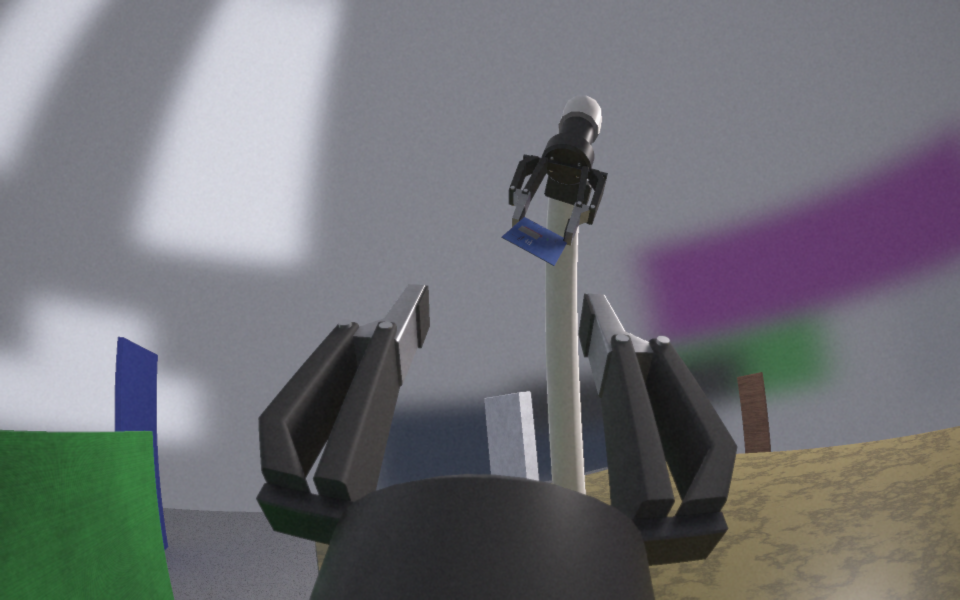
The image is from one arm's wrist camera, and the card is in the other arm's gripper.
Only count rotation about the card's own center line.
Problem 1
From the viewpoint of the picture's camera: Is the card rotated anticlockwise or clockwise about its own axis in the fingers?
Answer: Clockwise
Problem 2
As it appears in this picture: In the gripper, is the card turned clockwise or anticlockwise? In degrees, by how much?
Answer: 14.5° clockwise
